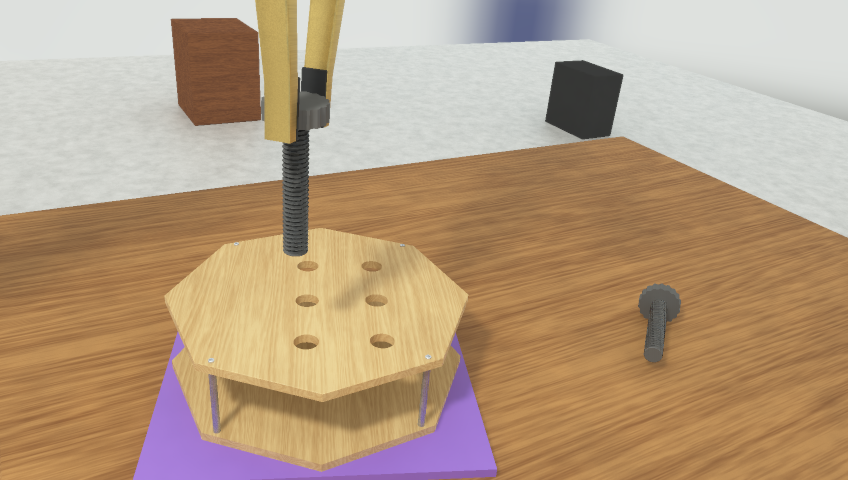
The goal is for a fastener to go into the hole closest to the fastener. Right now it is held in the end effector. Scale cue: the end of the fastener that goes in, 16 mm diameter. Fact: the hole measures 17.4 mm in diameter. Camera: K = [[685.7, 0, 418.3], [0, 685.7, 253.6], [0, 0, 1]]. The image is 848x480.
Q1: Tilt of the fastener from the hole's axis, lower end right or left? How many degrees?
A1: 0.5° left
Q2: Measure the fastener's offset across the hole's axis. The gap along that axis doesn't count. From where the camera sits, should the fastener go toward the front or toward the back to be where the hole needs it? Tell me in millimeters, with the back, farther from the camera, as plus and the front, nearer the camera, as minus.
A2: +4 mm
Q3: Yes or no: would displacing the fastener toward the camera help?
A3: No
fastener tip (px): (295, 251)
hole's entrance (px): (306, 341)
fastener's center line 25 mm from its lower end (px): (295, 215)
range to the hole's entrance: 48.1 cm
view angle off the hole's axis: 54.1°
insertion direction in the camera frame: [-0.08, 0.88, 0.47]
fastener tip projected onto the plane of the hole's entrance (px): (296, 345)
